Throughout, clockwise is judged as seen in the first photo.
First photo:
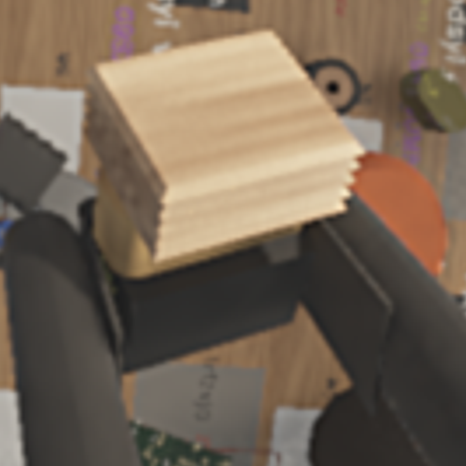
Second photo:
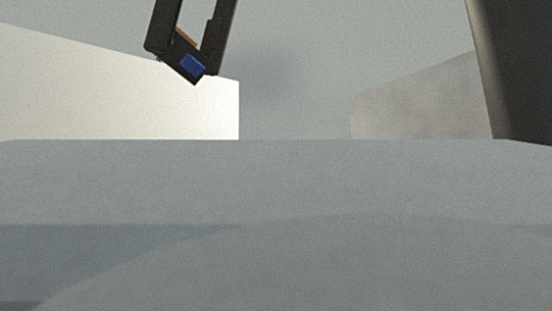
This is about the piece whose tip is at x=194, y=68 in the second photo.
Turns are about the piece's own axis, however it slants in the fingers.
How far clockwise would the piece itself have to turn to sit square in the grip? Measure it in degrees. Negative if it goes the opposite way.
14
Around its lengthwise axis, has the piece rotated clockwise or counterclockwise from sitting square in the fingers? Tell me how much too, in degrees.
counterclockwise, 14°
